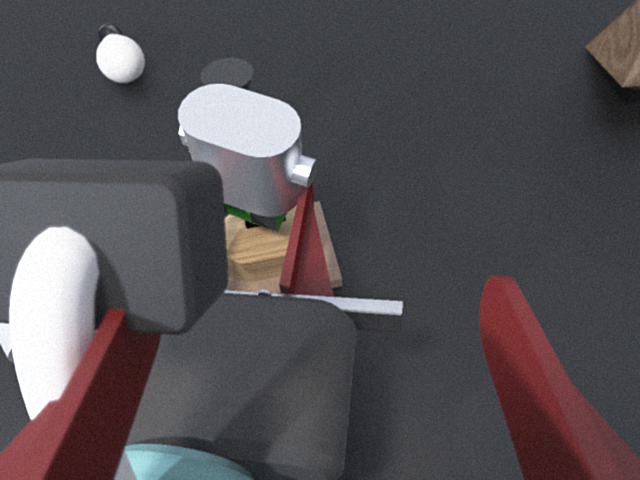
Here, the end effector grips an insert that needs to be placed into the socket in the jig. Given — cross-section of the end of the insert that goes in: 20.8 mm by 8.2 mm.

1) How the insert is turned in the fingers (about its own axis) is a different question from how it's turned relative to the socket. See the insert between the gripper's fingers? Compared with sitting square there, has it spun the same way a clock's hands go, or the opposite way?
It has spun the same way as a clock's hands, by 15°.
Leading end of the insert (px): (258, 218)
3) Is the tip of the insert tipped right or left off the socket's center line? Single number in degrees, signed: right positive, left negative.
-1
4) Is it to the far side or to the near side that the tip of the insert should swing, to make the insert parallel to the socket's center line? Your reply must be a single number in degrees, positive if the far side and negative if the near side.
-8
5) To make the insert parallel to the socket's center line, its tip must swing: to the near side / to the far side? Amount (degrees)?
Near side, 8°
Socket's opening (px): (265, 218)
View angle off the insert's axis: 31°
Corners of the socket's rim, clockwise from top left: (243, 216), (283, 208), (286, 221), (245, 229)
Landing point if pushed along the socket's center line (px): (258, 220)
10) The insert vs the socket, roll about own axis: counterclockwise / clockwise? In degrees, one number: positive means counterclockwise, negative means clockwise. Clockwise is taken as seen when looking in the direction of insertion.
-34
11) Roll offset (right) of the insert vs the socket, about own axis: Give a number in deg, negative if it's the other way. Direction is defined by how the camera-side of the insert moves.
-34
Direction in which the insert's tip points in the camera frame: [-0.01, 0.47, 0.88]
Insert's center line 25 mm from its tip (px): (253, 191)
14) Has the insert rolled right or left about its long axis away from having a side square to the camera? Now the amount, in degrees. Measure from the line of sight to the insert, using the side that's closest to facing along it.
Left, 34°
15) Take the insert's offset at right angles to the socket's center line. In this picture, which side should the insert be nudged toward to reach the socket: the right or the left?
It should be nudged toward the right.
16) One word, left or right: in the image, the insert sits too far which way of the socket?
left
